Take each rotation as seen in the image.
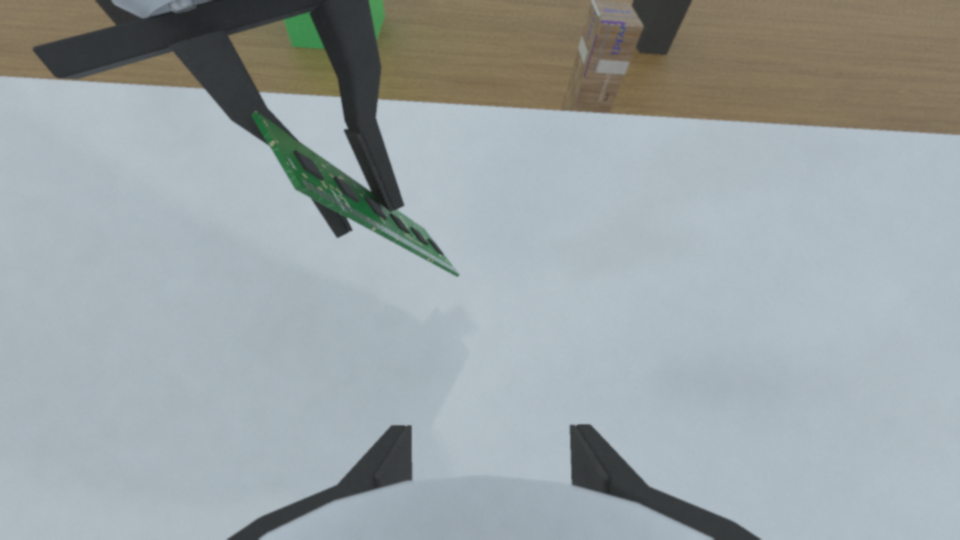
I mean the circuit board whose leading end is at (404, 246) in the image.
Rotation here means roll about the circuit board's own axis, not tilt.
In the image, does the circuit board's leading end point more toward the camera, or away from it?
toward

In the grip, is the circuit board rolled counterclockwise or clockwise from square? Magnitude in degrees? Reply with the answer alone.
counterclockwise, 27°

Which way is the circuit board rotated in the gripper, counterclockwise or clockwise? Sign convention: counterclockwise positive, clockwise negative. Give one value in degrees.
+27
